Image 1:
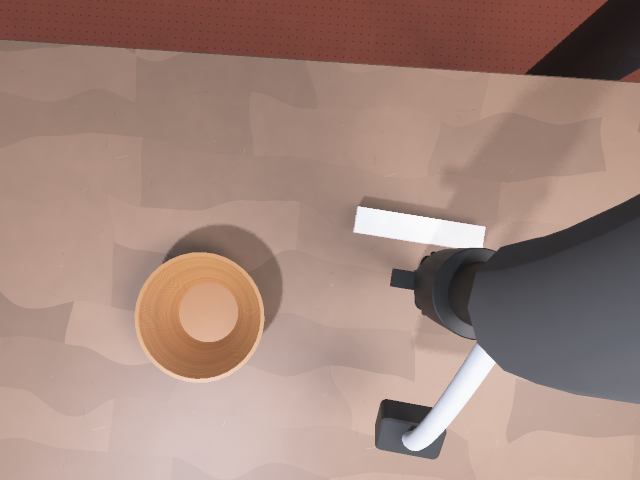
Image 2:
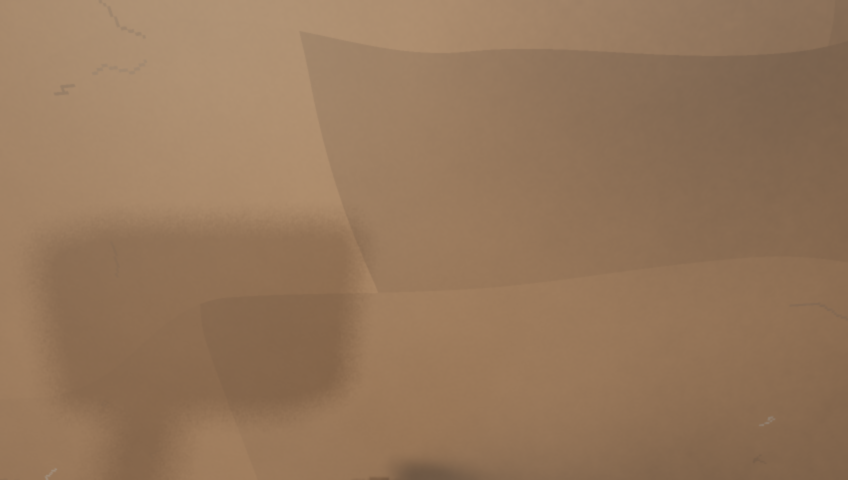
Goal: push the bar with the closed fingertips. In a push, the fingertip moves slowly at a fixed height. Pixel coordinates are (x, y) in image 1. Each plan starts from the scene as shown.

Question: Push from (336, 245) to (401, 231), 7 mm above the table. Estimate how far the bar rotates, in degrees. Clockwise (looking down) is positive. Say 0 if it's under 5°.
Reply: 15

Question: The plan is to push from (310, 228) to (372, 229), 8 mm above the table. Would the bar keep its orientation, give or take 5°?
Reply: Yes

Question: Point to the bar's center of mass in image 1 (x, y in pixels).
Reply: (418, 229)

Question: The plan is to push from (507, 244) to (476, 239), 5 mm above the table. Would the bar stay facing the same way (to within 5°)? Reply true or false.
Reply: true

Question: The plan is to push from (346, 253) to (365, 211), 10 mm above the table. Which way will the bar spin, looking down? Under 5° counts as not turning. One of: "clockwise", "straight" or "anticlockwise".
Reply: clockwise

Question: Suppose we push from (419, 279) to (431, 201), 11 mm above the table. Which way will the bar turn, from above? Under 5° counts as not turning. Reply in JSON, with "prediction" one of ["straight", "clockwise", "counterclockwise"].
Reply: {"prediction": "counterclockwise"}

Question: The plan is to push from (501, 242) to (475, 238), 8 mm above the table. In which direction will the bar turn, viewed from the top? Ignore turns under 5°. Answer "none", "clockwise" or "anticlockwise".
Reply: none
